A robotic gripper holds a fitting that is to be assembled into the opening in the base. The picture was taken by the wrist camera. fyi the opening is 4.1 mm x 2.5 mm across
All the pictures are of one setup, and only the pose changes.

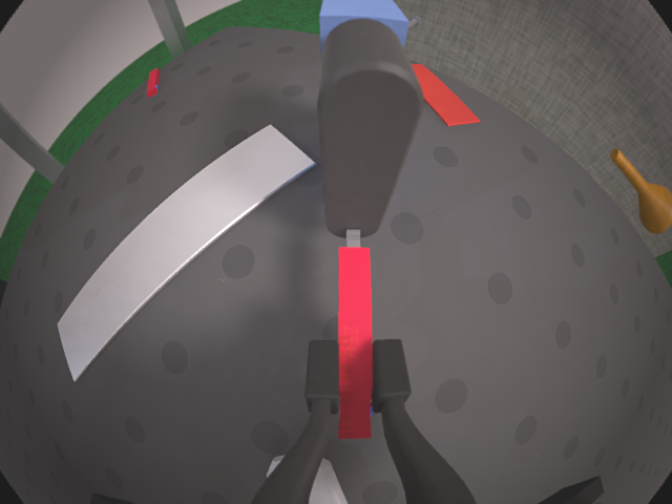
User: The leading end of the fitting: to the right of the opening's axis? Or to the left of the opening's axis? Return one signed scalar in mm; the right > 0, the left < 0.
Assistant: 0
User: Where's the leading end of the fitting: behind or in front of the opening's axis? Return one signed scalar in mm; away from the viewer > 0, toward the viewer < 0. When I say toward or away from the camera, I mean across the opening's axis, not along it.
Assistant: 0
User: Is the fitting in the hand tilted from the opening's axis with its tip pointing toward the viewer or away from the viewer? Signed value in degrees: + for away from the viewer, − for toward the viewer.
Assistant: 0
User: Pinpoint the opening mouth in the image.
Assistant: [352, 230]

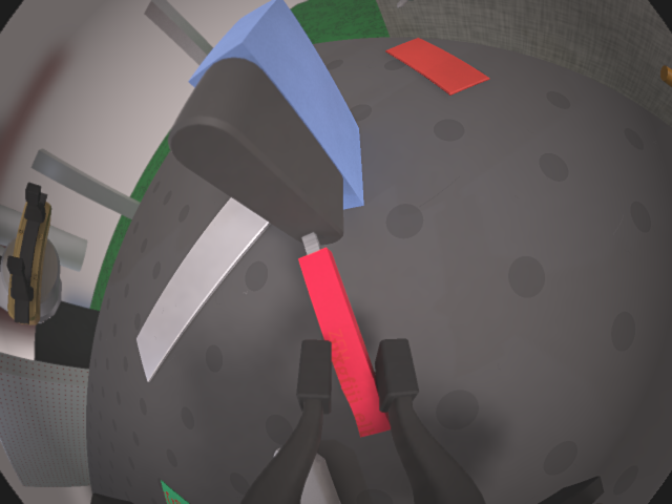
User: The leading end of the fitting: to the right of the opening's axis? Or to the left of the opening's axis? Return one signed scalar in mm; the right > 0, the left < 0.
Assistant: -2
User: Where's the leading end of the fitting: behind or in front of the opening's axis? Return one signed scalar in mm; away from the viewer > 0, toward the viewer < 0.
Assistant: -3
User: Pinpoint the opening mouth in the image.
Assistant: [317, 237]

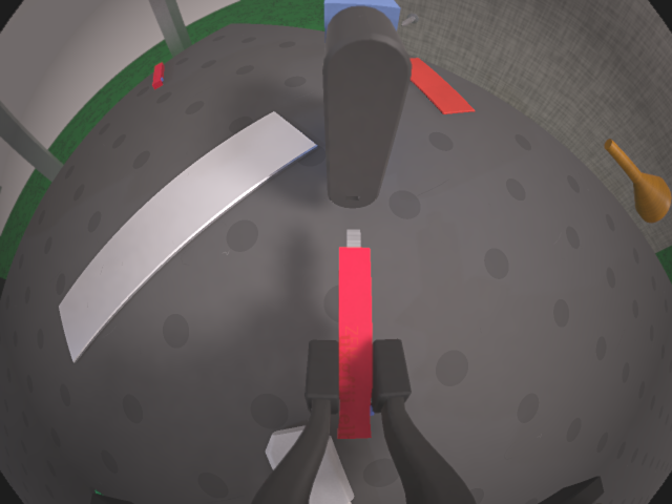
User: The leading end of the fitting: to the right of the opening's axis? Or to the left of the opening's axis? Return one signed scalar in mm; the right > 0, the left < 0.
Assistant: 0
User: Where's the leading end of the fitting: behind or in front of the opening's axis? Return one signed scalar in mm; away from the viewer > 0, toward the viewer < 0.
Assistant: 0
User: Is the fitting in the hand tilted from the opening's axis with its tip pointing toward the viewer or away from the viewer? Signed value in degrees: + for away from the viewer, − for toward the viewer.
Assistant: 0
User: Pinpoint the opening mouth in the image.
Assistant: [352, 198]

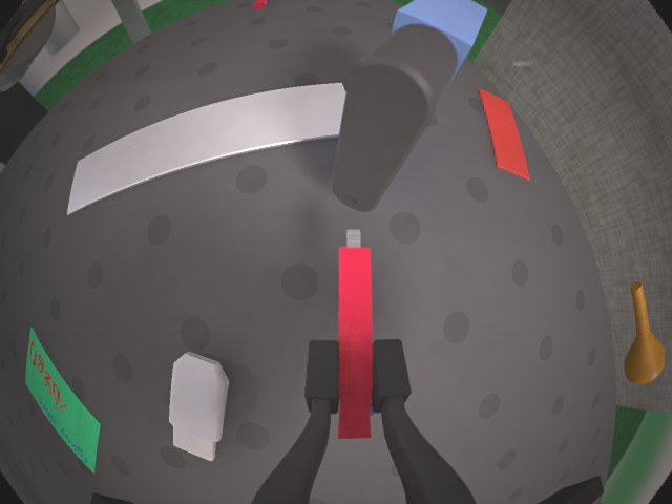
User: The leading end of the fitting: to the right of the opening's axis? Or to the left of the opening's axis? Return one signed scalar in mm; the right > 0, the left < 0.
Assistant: +6
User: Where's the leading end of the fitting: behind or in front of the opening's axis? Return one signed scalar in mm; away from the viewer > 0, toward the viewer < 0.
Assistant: -3
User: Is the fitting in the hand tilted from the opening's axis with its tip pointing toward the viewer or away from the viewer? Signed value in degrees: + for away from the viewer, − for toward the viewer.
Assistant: +10
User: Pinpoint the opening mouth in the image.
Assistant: [350, 198]

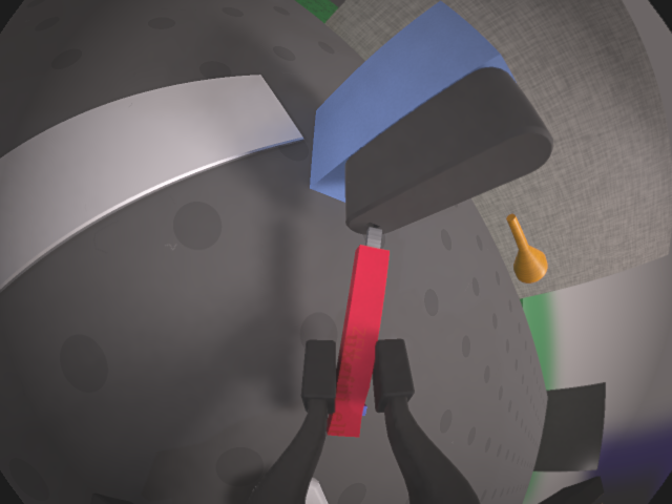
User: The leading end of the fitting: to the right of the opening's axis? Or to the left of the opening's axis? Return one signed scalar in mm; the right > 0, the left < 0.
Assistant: +1
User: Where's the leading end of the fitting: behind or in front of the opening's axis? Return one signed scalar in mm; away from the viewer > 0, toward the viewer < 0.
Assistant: +1
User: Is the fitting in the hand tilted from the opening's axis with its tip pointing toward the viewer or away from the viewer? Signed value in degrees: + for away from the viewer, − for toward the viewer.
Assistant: -2
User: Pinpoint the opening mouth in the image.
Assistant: [372, 225]

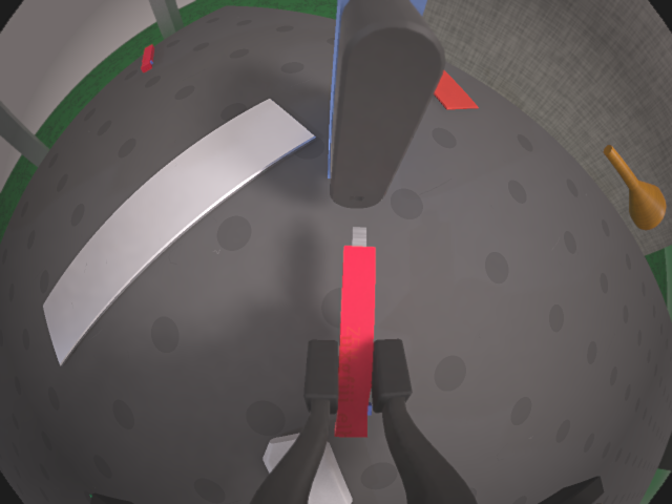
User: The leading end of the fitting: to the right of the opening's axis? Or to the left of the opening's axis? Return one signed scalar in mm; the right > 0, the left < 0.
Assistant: +1
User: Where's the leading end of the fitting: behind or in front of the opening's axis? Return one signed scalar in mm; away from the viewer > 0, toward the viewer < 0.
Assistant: +2
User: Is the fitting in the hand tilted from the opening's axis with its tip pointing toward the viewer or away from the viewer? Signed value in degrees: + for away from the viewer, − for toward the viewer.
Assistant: 0
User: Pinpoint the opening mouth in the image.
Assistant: [356, 198]

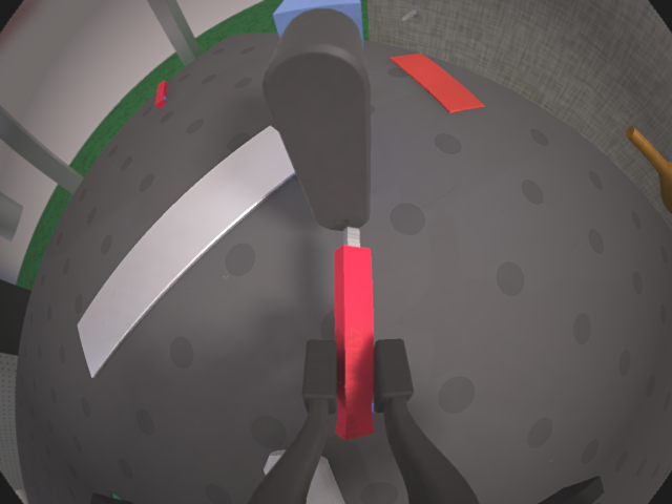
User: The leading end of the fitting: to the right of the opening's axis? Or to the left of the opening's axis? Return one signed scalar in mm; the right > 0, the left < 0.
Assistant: +3
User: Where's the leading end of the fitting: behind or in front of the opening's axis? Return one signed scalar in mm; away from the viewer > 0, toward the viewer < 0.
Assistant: +1
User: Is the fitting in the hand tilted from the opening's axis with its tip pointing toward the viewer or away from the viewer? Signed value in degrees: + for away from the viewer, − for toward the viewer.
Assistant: -2
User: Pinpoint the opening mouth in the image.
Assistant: [341, 221]

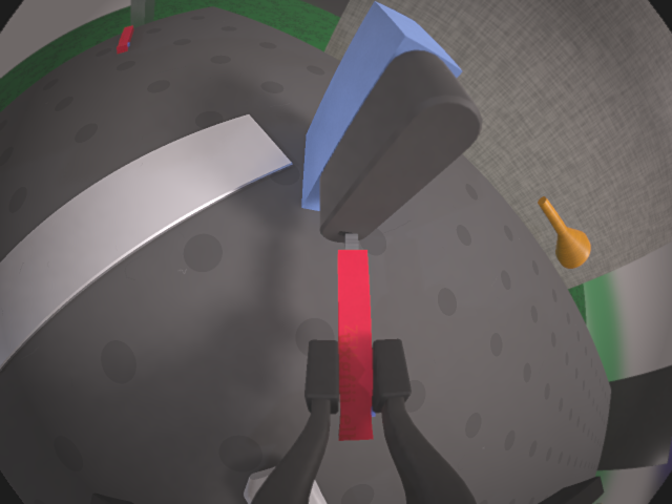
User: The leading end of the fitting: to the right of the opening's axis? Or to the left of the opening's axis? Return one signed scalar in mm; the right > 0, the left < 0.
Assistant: +2
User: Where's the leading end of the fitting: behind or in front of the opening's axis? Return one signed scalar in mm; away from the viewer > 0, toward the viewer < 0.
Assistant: +1
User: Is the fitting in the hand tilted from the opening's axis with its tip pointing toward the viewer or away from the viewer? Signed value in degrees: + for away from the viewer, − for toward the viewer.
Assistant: +2
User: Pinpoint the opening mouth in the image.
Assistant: [344, 233]
